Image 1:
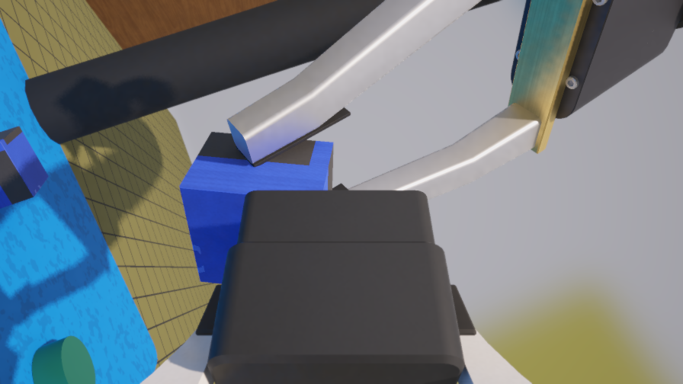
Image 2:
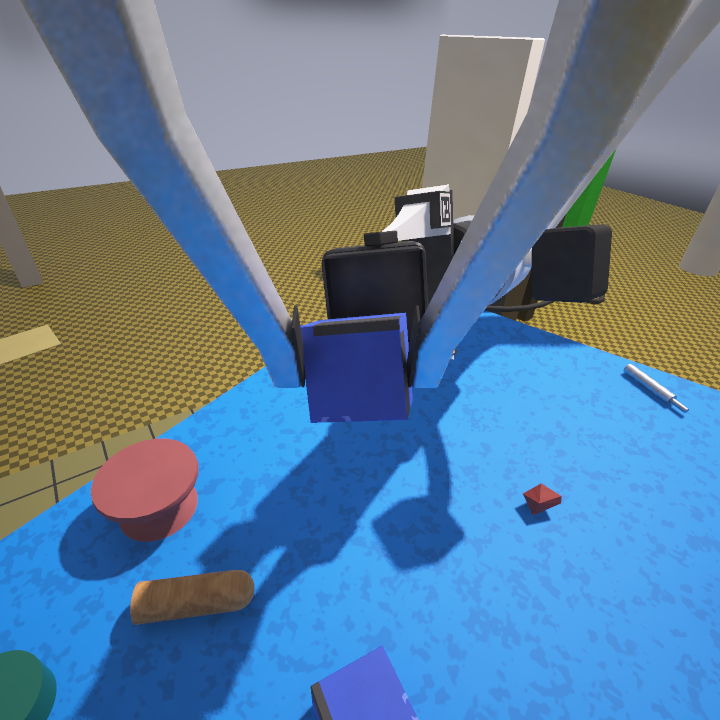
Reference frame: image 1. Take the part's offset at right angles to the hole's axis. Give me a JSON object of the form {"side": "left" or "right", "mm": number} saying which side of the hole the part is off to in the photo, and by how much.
{"side": "left", "mm": 20.2}
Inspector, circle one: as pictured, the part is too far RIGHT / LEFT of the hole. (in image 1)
Left
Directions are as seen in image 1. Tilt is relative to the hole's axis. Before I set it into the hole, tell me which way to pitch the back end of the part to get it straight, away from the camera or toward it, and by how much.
Toward the camera by 7°
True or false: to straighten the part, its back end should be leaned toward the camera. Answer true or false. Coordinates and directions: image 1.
true
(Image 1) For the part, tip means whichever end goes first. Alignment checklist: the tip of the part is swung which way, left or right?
left
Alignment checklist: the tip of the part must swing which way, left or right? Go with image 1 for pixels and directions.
right
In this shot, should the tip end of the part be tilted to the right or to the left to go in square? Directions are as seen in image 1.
It should be tilted to the right.
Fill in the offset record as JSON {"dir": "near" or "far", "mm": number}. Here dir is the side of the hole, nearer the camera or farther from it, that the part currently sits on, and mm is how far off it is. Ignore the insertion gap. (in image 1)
{"dir": "far", "mm": 8.0}
